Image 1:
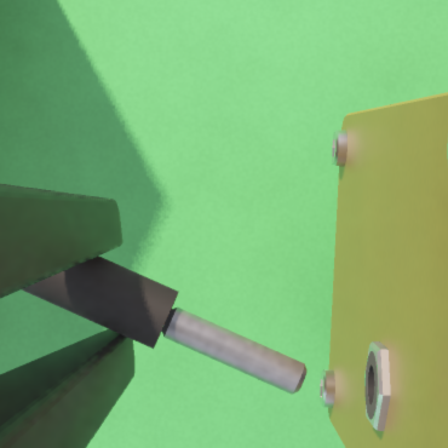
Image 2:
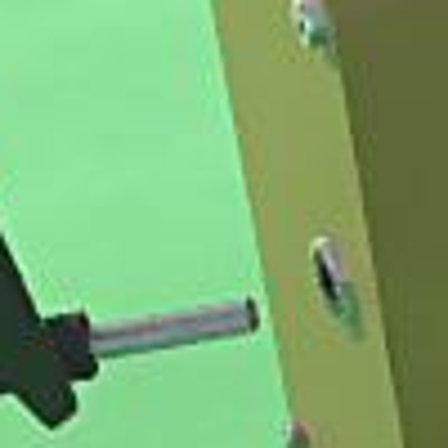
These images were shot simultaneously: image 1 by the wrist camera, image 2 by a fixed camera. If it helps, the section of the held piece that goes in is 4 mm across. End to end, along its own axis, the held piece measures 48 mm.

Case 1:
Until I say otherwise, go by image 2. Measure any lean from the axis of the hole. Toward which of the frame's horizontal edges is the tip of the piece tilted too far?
Toward the bottom edge
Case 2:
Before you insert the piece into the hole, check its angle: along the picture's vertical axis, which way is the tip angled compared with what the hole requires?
Down
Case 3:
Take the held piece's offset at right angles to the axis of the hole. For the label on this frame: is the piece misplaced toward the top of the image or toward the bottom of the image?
Bottom
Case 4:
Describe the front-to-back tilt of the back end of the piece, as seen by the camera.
Leaning away from the camera
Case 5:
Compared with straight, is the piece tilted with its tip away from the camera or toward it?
It's tilted with its tip toward the camera.
